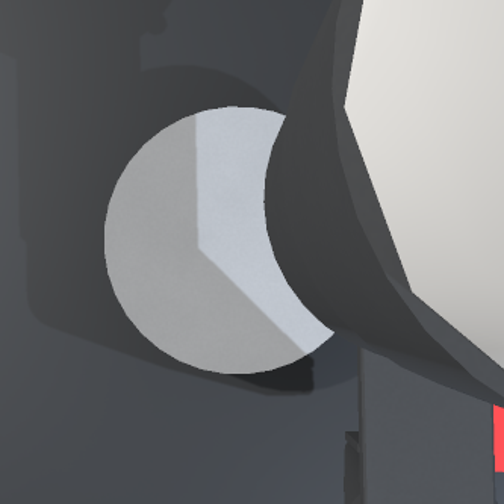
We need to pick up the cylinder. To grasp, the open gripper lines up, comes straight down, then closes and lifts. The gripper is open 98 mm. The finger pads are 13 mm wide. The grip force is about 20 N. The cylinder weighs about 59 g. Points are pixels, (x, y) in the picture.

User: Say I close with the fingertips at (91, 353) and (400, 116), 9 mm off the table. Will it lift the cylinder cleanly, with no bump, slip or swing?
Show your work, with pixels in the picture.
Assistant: Way in: clear.
The fingers overlap it by 11 mm from their tips.
Width at the pads: 64 mm
Once gripped, the pads press on it head-on.
Weight: about 59 g
Center of mass: (236, 241), 0 mm horizontally from the middle of where it's gripped
The pads can hold that.
Answer: Yes
